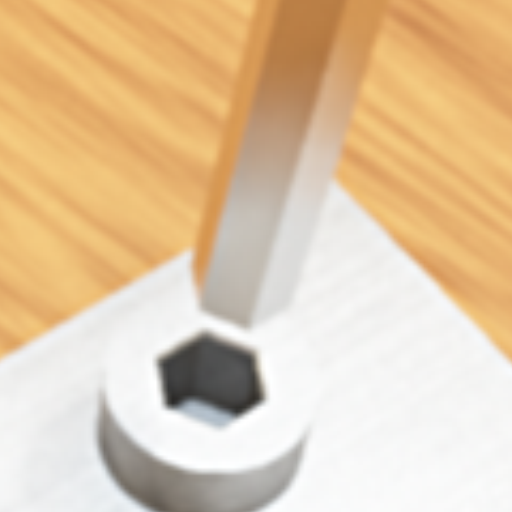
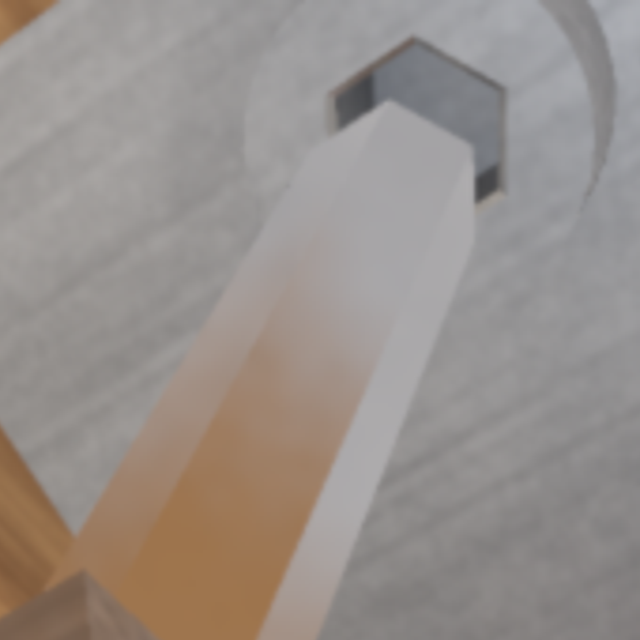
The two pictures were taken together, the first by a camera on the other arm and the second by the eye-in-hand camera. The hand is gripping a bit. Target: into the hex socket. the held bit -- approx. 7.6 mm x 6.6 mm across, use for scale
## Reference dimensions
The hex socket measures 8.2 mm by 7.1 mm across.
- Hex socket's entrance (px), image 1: (211, 378)
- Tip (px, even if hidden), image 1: (239, 289)
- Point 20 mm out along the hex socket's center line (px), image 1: (244, 207)
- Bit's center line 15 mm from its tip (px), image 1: (275, 161)
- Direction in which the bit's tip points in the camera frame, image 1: [-0.07, 0.45, 0.89]
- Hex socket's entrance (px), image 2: (415, 145)
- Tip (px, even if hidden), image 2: (393, 193)
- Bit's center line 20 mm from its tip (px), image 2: (306, 368)
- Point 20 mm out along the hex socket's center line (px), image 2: (322, 269)
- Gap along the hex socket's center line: 10.2 mm
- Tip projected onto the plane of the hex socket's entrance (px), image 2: (436, 135)
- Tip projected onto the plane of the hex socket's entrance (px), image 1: (223, 372)
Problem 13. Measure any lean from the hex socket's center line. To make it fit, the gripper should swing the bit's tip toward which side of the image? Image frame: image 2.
Right
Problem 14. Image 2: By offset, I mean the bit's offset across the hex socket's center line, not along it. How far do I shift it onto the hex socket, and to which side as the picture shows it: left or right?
0.9 mm to the left
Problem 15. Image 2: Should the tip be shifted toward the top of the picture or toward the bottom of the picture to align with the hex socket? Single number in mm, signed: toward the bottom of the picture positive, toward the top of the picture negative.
0.5
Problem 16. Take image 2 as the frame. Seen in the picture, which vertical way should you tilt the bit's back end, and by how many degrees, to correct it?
Up, 3°
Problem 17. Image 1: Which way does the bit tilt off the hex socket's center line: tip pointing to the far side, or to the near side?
Far side
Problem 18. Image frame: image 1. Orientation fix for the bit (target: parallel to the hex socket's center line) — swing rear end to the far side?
Yes
